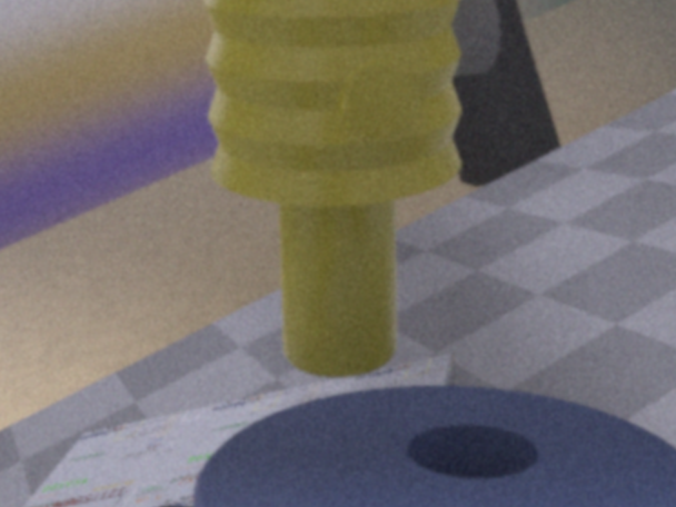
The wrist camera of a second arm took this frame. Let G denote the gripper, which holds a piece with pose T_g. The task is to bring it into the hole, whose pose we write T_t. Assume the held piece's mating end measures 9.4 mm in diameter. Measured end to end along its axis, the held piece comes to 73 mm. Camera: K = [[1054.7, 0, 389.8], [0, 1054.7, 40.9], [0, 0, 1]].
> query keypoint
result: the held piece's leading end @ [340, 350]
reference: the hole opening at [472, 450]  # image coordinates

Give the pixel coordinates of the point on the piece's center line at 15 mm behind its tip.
[336, 175]
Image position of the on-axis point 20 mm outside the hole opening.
[475, 203]
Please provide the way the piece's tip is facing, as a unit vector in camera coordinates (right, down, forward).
[0.01, 0.98, 0.19]
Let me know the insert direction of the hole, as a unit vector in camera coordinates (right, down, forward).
[-0.01, 1.00, 0.02]
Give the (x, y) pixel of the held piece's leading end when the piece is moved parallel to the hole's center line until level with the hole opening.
[339, 440]
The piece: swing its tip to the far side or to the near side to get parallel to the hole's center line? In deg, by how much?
10° to the near side
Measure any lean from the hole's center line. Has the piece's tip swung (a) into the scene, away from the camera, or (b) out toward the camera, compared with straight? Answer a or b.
a
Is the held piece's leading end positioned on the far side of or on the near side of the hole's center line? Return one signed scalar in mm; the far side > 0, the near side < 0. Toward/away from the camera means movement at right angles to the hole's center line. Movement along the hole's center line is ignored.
1.4
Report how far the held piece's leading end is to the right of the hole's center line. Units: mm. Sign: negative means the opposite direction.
-10.8
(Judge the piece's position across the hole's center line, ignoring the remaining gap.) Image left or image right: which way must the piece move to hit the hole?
Image right
